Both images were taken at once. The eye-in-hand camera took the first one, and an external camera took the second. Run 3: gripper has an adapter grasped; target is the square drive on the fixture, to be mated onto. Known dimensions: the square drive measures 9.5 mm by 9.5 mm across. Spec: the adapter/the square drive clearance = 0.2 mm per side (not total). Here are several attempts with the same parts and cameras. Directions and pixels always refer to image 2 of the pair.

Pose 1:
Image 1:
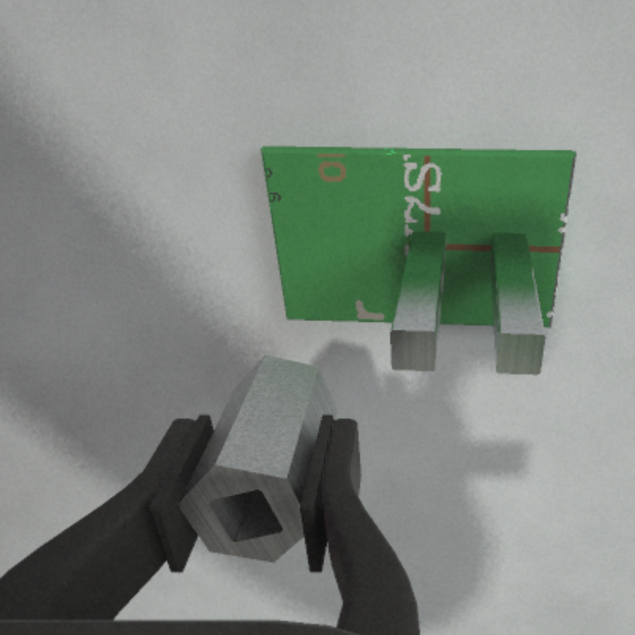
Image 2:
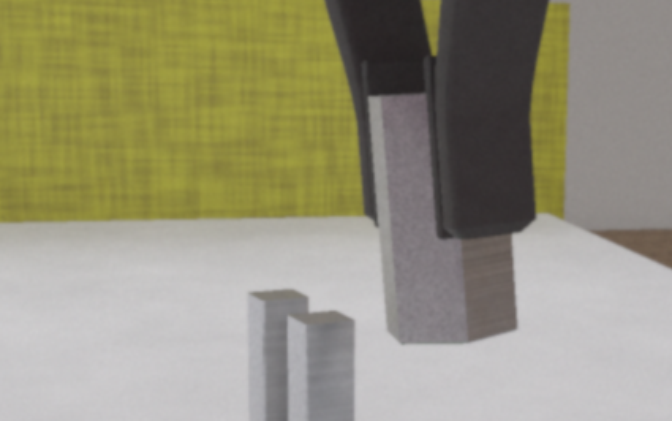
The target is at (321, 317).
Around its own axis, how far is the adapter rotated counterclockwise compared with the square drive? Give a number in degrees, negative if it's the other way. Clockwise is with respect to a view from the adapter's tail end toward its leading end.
16.0
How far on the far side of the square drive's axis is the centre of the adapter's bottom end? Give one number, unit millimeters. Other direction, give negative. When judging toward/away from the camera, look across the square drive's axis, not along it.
-20.8
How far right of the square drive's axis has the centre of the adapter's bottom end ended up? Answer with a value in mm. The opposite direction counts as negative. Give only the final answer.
22.5
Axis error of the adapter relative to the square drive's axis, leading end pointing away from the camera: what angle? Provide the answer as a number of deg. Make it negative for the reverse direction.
-2.2
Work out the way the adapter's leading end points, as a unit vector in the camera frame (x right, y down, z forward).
[0.06, 0.99, 0.14]

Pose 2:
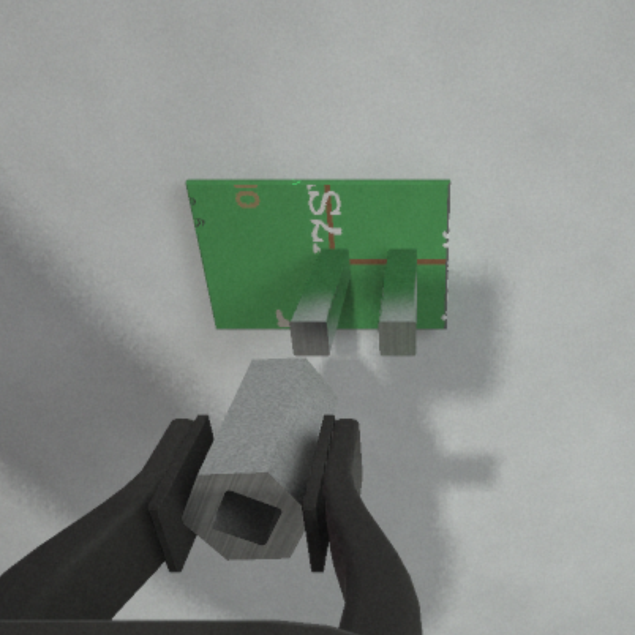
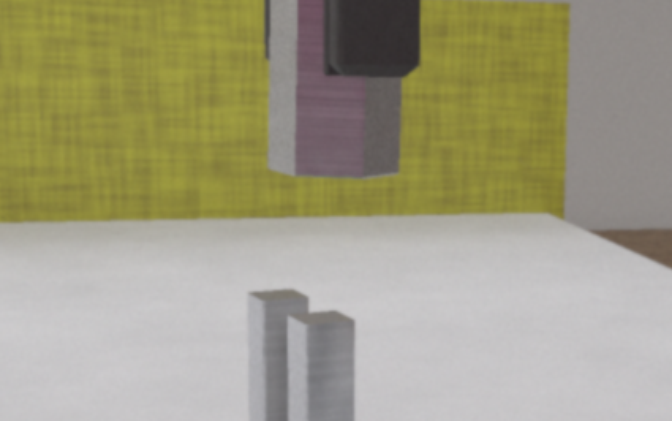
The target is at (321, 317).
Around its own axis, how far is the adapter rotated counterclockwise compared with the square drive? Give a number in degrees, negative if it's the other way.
-27.2
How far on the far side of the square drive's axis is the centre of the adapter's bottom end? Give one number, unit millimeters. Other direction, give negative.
-0.5
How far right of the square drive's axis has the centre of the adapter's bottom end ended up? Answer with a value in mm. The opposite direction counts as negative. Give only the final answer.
2.3
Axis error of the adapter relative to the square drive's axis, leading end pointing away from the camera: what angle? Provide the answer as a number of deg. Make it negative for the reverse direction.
-0.1
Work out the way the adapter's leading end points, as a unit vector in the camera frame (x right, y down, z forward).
[-0.05, 0.99, 0.16]

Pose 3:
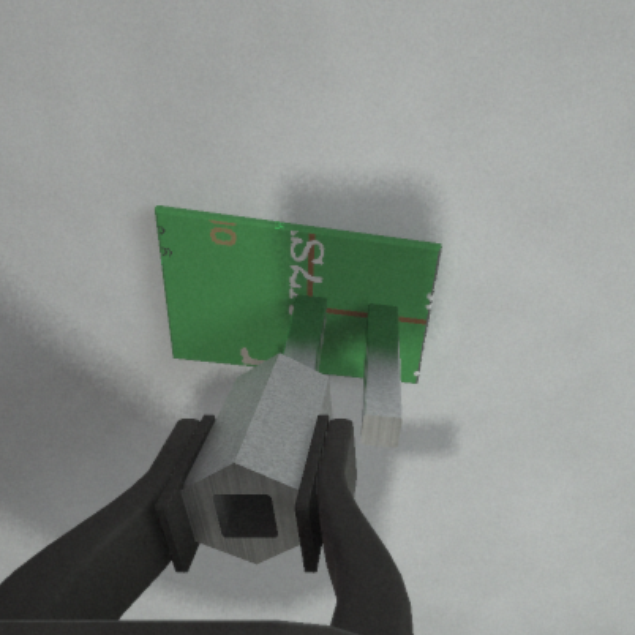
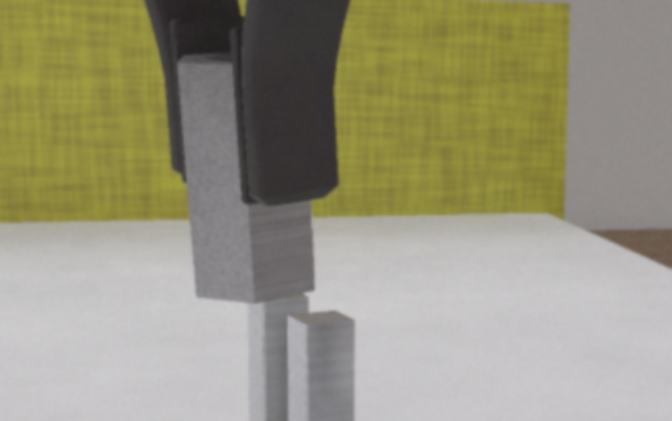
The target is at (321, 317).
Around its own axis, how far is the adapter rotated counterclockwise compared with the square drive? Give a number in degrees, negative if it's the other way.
8.6
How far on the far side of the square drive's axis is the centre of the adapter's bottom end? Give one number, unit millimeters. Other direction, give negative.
-4.1
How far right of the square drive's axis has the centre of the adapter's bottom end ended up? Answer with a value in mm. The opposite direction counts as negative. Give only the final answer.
-11.0
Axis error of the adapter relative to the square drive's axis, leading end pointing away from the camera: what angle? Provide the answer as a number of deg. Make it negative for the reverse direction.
4.4
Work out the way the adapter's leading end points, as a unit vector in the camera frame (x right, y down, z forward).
[0.00, 0.97, 0.25]

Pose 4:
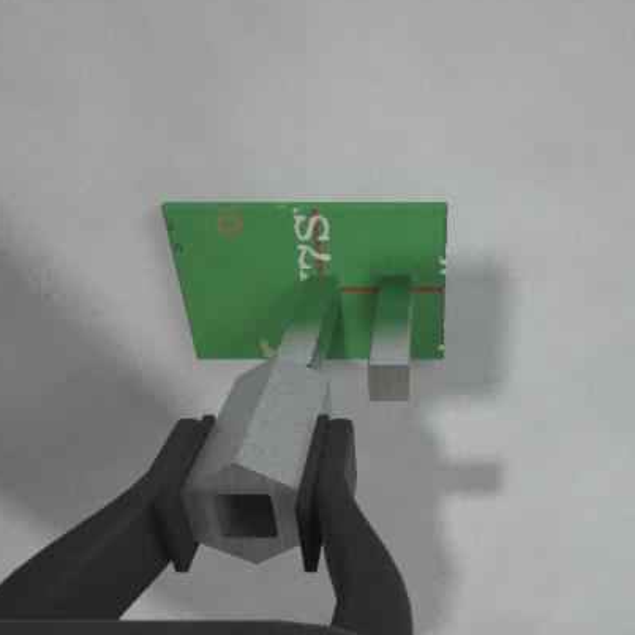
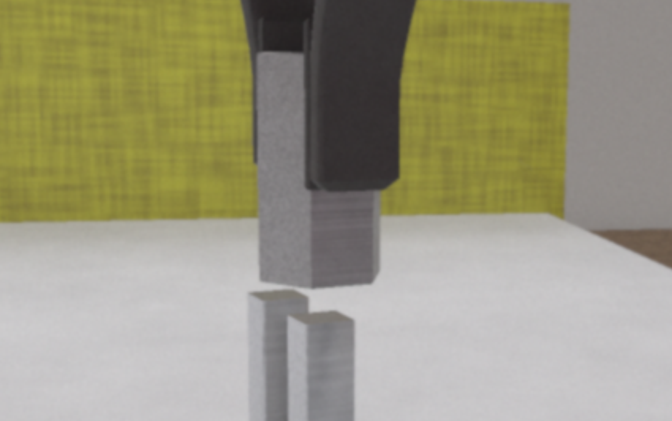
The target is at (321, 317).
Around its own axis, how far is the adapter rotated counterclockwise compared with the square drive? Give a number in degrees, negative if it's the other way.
0.0
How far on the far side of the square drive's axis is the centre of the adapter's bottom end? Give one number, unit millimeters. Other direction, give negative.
0.0
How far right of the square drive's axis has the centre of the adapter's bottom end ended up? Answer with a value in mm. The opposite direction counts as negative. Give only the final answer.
0.0
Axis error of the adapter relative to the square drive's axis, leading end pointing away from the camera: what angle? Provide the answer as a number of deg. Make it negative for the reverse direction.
0.0
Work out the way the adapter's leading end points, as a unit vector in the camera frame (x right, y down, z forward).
[-0.03, 0.99, 0.16]

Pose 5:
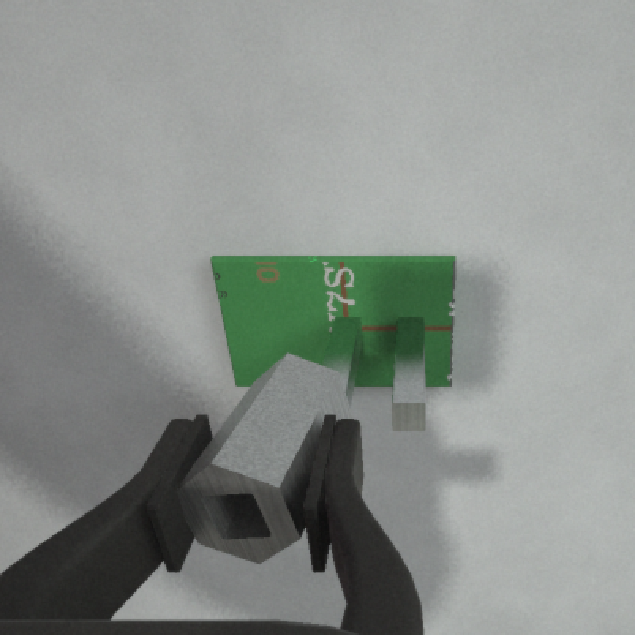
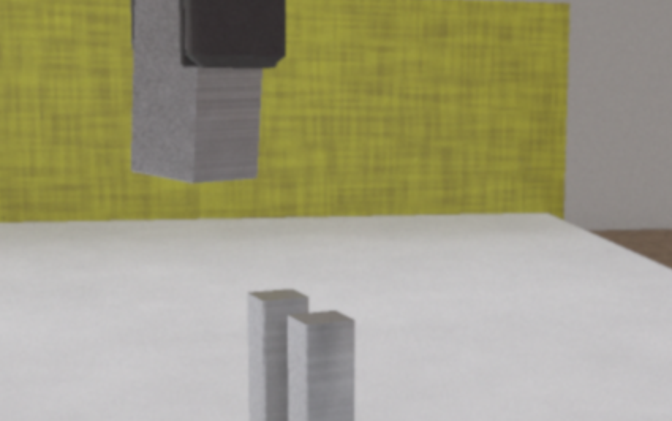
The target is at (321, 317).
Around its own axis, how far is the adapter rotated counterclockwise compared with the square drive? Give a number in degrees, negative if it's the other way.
11.2
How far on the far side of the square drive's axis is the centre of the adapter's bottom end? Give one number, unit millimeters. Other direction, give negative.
-7.4
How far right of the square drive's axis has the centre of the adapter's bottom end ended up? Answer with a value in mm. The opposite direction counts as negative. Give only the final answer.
-20.9
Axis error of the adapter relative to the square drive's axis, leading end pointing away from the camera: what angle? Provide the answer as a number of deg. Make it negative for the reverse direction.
7.6
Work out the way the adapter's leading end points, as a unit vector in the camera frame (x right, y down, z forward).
[-0.12, 0.95, 0.27]

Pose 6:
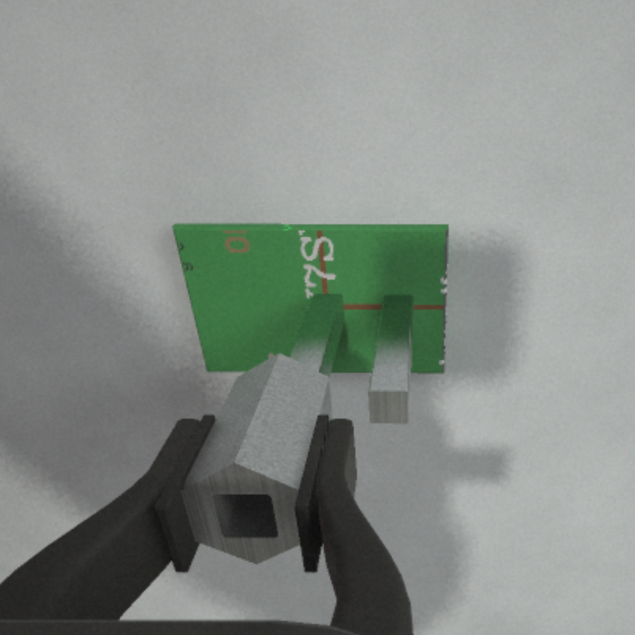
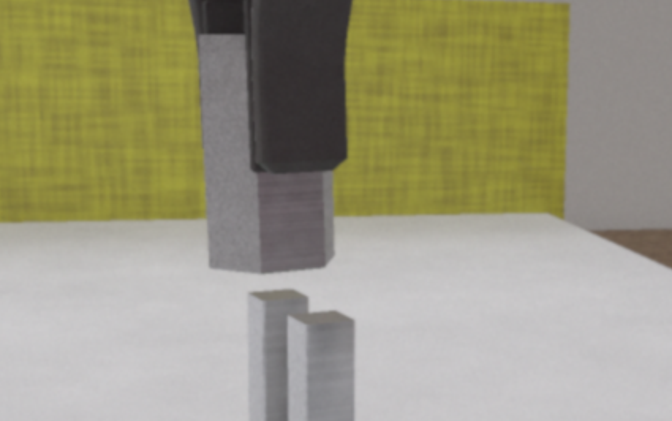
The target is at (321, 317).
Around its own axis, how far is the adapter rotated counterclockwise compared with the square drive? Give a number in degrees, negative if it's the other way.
0.0
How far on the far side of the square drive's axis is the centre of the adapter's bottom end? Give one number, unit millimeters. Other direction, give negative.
-2.5
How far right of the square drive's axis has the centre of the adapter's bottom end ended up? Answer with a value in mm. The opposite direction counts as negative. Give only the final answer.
-8.2
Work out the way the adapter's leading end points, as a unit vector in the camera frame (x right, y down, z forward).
[0.00, 0.99, 0.16]
